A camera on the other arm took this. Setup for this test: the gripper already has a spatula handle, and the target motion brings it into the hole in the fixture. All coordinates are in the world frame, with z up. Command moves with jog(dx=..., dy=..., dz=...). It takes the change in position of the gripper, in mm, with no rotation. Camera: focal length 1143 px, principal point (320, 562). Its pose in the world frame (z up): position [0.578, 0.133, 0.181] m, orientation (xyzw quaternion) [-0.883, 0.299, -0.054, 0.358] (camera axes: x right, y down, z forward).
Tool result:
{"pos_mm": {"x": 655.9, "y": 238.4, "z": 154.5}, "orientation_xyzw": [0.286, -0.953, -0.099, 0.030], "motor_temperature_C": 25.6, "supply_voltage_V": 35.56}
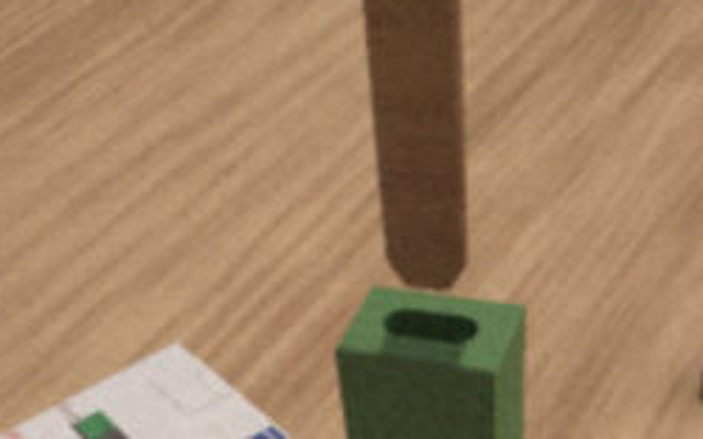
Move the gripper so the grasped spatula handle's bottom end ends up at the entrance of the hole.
jog(dx=0.0, dy=0.0, dz=-6.8)
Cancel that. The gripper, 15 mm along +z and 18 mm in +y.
jog(dx=0.0, dy=18.0, dz=15.0)
